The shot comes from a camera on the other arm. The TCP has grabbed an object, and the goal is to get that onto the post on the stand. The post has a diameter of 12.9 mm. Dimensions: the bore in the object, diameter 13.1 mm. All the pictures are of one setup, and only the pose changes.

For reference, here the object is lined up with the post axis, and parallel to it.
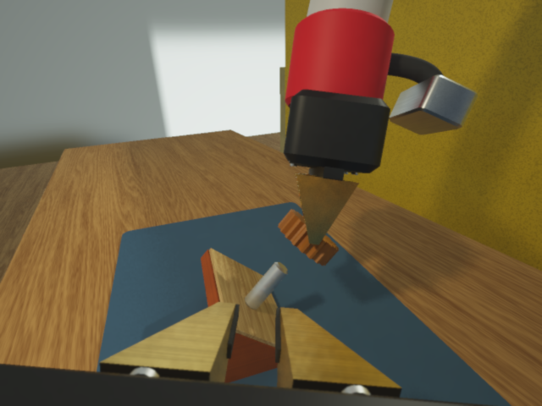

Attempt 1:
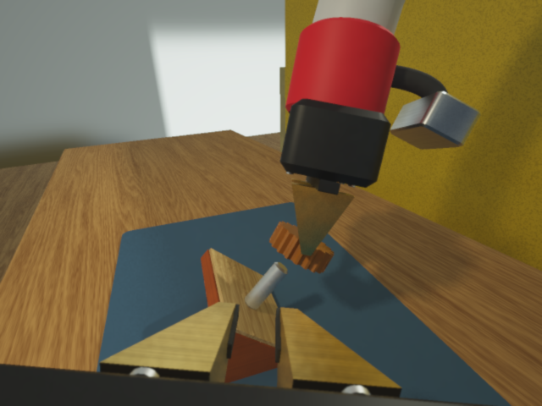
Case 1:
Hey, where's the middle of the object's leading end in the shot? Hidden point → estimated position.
(296, 255)
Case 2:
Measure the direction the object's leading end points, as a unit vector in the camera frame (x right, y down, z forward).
[-0.48, 0.87, 0.13]

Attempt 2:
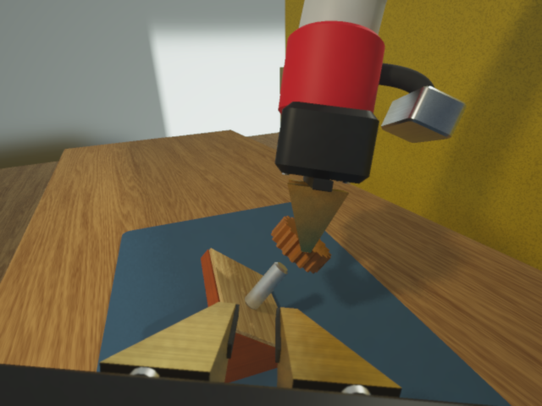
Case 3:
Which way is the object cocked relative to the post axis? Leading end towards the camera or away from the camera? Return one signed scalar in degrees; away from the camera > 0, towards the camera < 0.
+7
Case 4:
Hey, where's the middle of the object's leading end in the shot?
(294, 250)
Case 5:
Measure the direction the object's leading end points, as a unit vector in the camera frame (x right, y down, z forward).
[-0.61, 0.75, 0.25]

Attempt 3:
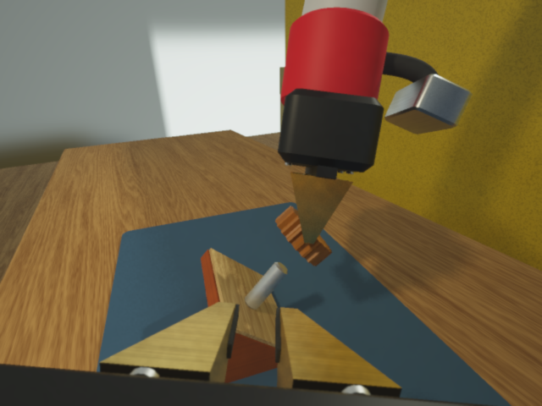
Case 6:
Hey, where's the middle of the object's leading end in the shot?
(295, 242)
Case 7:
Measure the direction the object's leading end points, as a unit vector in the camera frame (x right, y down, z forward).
[-0.73, 0.67, 0.13]
